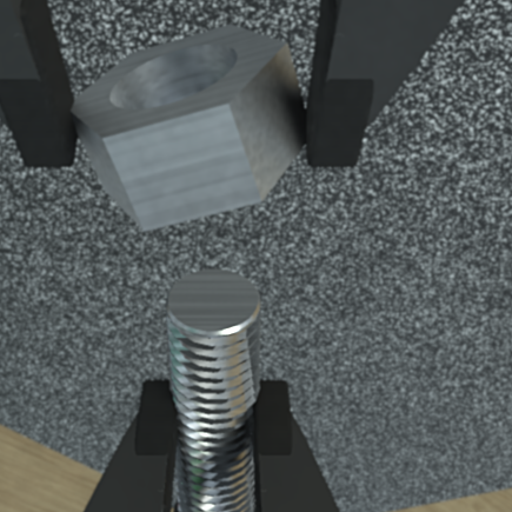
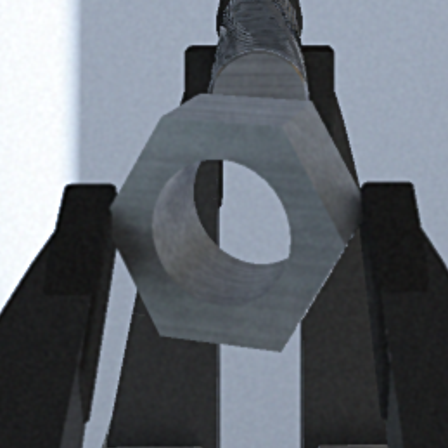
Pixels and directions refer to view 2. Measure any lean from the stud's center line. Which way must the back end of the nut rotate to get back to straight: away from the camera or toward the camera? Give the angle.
Away from the camera, 2°
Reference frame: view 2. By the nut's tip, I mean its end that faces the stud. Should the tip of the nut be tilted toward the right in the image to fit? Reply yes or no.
no
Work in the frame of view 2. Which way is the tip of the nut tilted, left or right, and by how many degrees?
Right, 17 degrees
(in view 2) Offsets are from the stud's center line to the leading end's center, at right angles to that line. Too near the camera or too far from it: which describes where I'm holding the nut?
Too far from it.
